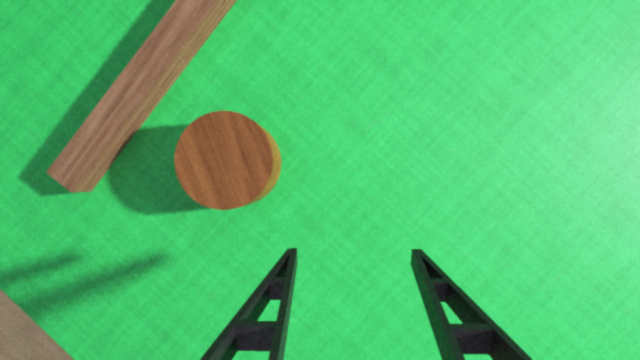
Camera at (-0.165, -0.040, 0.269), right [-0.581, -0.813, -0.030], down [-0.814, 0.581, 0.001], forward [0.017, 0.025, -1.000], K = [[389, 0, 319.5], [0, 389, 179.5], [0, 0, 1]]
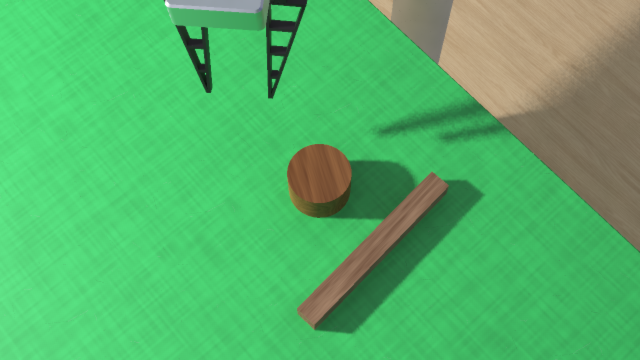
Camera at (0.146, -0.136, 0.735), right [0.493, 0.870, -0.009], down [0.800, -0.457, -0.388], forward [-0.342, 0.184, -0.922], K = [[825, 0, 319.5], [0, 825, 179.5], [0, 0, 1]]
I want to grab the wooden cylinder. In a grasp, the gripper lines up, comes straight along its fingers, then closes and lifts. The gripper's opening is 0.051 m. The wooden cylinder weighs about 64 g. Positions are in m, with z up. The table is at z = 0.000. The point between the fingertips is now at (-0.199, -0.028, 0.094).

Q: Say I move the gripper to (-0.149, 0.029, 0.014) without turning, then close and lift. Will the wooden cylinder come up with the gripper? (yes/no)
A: no
